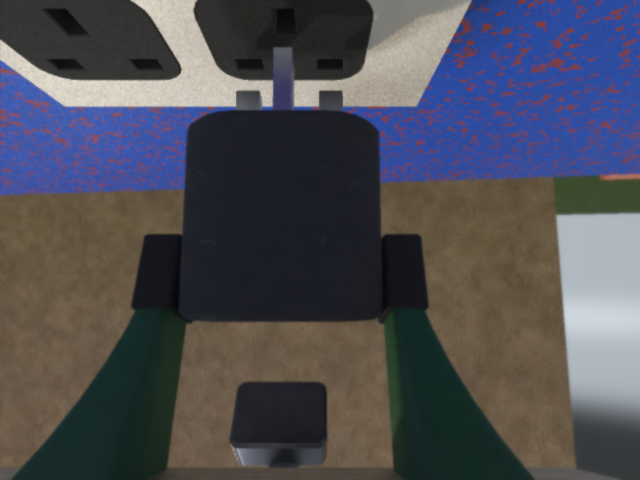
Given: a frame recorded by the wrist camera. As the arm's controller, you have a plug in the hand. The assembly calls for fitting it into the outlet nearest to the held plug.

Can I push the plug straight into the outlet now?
Yes. It's lined up and straight, so slide it straight in.
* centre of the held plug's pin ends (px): [287, 74]
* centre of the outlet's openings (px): [287, 43]
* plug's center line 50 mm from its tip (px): [284, 277]
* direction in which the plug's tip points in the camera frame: [0.00, -0.99, 0.13]
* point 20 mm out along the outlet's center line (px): [286, 119]
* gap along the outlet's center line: 8.2 mm
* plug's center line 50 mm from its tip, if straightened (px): [284, 277]
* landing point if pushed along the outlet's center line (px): [287, 43]
